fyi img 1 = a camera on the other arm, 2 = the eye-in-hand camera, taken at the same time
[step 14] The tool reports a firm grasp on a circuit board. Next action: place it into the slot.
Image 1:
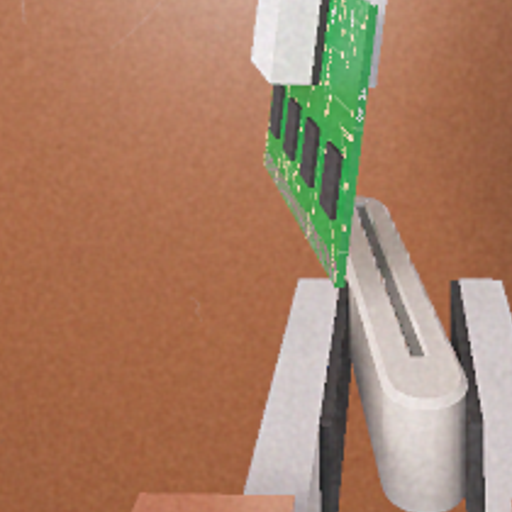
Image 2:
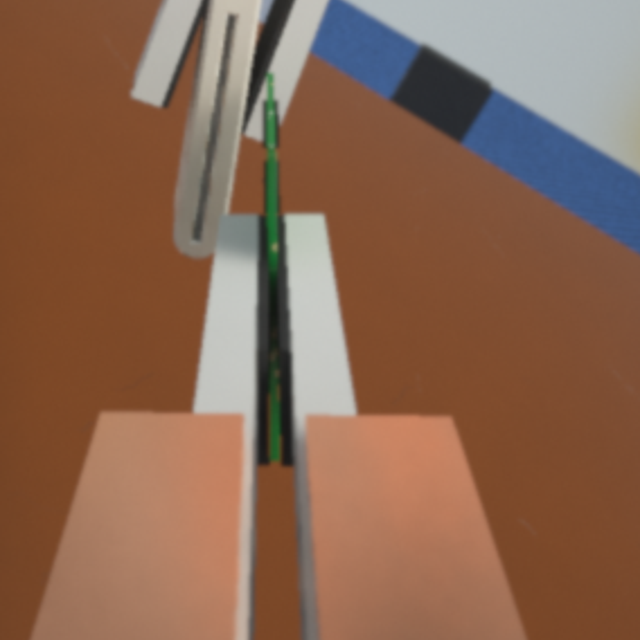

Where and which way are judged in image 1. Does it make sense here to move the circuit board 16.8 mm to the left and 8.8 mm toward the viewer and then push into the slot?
Not yet. That move goes the wrong way. Swing the circuit board's back end 7° to the left, pivoting on its leading end. Roll it 10° clockwise, as seen from its back end. Move the circuit board 16.8 mm to the right and 8.8 mm toward the viewer. Then push it straight in.

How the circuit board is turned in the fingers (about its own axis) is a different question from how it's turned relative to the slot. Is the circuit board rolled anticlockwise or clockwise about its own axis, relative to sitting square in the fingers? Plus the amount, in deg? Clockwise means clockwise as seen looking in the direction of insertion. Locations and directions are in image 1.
0°

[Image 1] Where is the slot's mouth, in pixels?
(383, 264)

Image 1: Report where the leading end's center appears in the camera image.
(297, 216)

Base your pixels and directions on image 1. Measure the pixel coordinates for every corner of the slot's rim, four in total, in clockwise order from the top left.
(355, 204), (364, 203), (425, 352), (411, 353)

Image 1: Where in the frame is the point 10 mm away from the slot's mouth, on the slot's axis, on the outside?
(383, 212)

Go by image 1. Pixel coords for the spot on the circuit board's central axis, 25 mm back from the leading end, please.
(312, 92)

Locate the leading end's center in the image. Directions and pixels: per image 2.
(271, 189)

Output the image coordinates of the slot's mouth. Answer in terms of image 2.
(214, 128)

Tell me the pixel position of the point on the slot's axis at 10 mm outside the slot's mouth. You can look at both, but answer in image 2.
(216, 144)

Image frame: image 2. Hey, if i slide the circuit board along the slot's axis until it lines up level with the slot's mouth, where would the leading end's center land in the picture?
(268, 178)

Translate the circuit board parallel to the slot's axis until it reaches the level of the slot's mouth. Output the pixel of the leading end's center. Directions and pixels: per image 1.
(297, 245)

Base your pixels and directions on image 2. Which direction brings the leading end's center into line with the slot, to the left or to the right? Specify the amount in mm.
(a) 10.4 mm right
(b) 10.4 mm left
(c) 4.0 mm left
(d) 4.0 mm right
b

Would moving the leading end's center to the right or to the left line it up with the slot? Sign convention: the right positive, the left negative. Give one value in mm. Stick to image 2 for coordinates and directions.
-10.4

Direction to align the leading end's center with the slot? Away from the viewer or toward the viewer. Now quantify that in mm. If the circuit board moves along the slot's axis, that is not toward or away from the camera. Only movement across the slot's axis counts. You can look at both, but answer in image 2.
Toward, 15.8 mm

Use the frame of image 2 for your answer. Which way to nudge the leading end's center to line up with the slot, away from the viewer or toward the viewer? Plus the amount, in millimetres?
Toward, 15.8 mm
